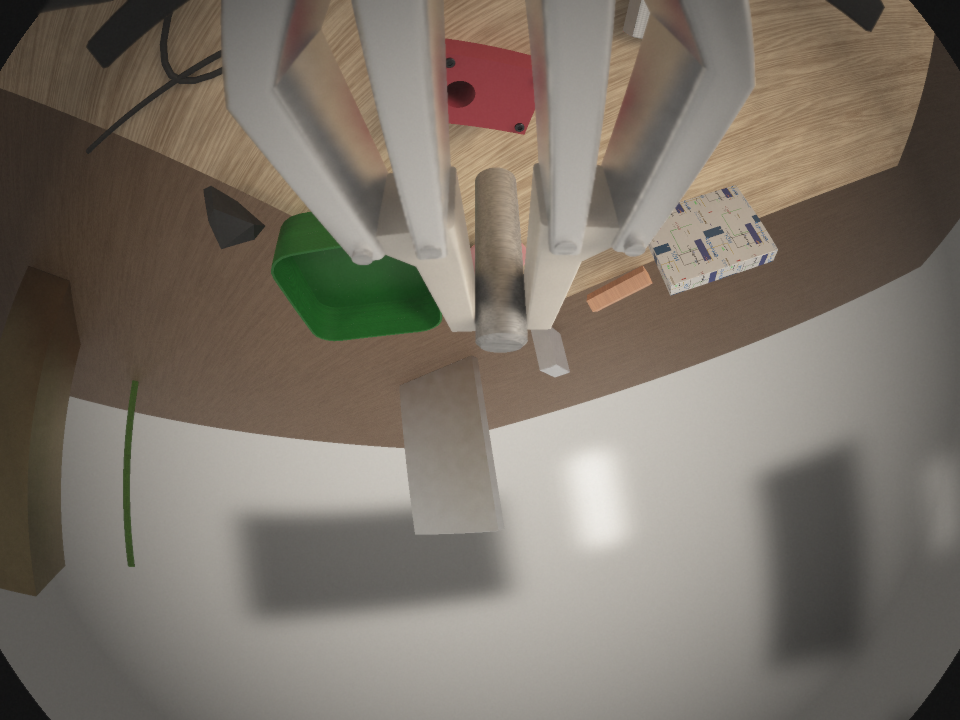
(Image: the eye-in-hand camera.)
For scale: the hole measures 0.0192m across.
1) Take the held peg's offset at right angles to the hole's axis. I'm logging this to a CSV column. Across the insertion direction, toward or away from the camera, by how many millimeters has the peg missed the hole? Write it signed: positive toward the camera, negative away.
-3.2

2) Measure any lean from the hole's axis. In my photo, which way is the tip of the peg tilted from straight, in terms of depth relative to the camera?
Toward the camera

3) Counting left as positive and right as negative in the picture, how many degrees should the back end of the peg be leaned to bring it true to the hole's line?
-9.1°

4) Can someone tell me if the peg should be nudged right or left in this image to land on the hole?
It should be nudged left.

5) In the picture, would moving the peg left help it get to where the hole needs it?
Yes
